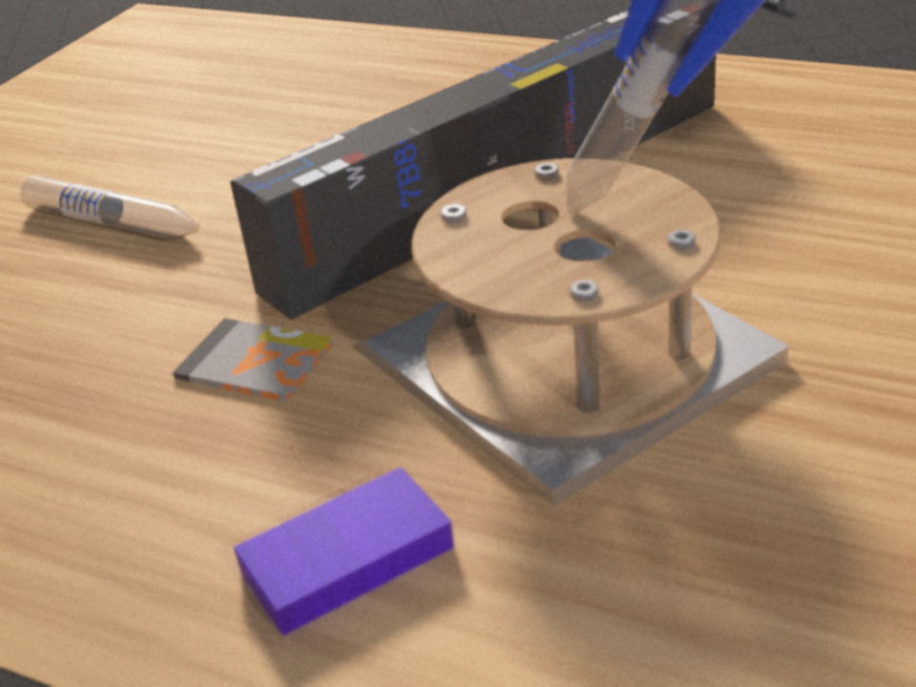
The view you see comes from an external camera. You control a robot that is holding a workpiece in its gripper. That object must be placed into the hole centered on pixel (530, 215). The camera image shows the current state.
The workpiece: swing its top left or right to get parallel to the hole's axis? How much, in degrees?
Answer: 25° left

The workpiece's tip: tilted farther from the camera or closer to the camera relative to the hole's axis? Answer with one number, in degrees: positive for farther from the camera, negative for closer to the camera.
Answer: 14

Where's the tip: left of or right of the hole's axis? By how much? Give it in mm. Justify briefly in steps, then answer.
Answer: Tip at (571, 209), hole at (530, 215)
Gap along the axis ≈ 0.7 mm
Pushed straight in, it lands at (571, 212)
Its miss has a component of 41.9 px right
Scale that way ≈ 4.45 px/mm
Offset = 41.9 / 4.45 = 9.4 mm
=> 9.4 mm right
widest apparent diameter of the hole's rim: 59 px
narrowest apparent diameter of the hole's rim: 29 px
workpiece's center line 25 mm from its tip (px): (619, 127)
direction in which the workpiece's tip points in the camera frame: [-0.33, 0.61, 0.72]
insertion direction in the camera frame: [0.09, 0.81, 0.58]
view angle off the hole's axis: 60°
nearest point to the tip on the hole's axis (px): (529, 212)
